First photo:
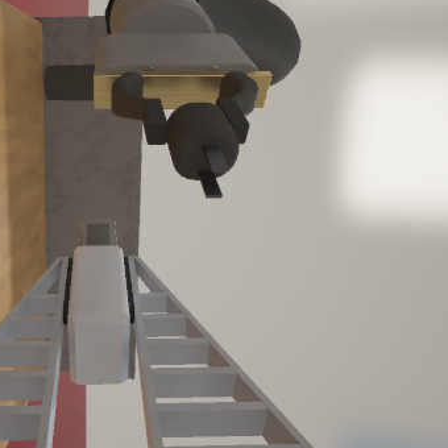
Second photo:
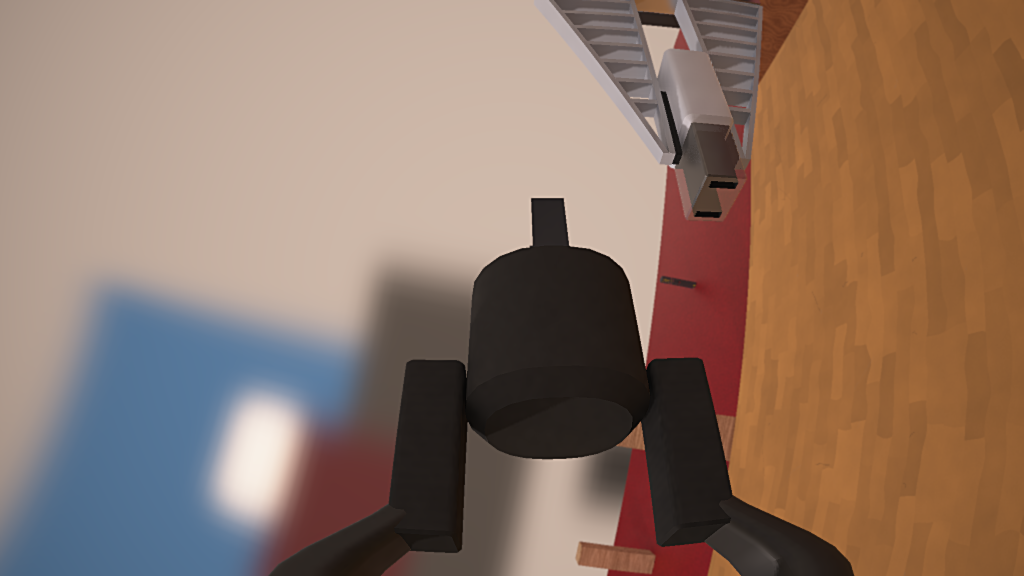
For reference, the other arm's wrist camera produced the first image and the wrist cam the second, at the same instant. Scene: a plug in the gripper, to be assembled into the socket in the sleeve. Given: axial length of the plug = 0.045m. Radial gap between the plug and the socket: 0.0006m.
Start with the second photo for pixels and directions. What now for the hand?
Tilt the plug's back end 4 deg left and 13 deg farther from the camera, pivoting on its tip. Shift the plug 39 mm right and 27 mm farther from the camera. Then push it straight in.
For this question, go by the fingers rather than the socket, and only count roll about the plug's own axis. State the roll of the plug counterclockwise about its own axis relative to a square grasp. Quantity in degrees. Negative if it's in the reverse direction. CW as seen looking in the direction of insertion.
0
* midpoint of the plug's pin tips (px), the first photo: x=217, y=184
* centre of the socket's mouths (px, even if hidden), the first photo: x=98, y=243
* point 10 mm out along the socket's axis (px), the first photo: x=98, y=228
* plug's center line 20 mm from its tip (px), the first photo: x=205, y=155
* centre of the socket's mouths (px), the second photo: x=715, y=200
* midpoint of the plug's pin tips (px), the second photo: x=545, y=224
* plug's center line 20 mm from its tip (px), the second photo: x=550, y=299
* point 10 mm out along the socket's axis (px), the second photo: x=723, y=232
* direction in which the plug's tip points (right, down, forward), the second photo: [0.00, -0.75, 0.67]
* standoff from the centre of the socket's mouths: 18 mm
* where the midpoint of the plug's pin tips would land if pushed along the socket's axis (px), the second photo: x=543, y=156
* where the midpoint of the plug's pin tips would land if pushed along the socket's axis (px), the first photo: x=232, y=205
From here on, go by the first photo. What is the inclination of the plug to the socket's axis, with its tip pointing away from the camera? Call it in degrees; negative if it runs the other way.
14
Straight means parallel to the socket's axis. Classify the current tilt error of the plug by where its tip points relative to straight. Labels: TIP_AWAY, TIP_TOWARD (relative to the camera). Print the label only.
TIP_AWAY
